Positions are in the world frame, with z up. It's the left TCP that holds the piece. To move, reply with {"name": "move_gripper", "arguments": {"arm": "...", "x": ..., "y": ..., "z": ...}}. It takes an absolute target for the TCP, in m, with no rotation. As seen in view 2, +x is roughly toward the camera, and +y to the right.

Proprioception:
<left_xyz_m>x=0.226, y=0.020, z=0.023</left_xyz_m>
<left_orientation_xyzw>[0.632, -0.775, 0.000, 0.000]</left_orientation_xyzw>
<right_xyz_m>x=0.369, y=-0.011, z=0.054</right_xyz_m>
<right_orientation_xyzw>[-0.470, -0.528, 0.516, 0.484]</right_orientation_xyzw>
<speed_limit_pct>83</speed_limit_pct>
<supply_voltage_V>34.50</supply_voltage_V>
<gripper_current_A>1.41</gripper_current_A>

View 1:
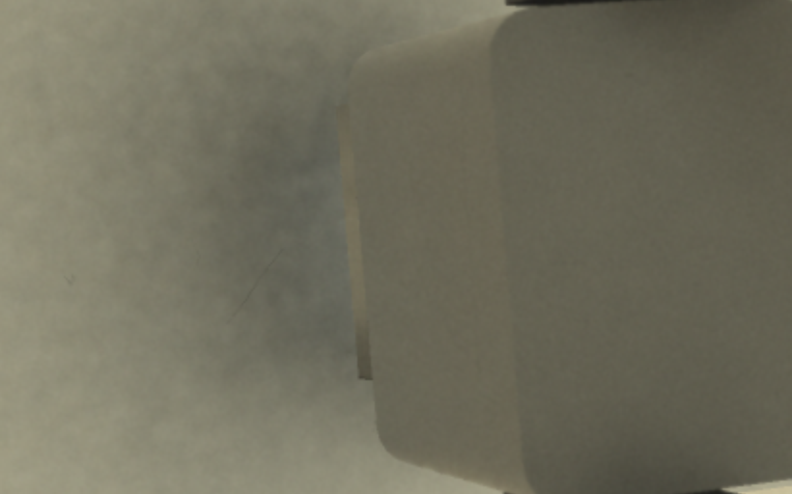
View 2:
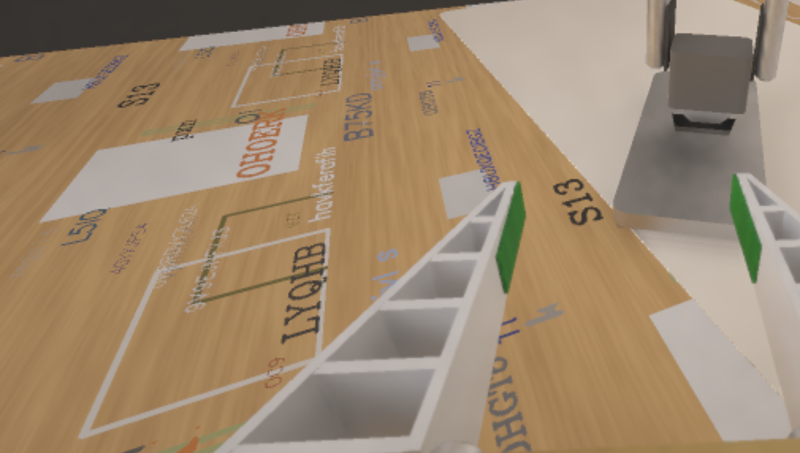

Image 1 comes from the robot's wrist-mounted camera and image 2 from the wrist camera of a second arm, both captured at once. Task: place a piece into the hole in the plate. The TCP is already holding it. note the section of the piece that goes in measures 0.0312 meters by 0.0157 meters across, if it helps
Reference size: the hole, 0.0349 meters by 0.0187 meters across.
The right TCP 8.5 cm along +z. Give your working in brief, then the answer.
Now at x=0.369, y=-0.011, z=0.054
Move by x=0.000, y=0.000, z=0.085
x: 0.369 + 0.000 = 0.369
y: -0.011 + 0.000 = -0.011
z: 0.054 + 0.085 = 0.139
So: {"name": "move_gripper", "arguments": {"arm": "right", "x": 0.369, "y": -0.011, "z": 0.139}}
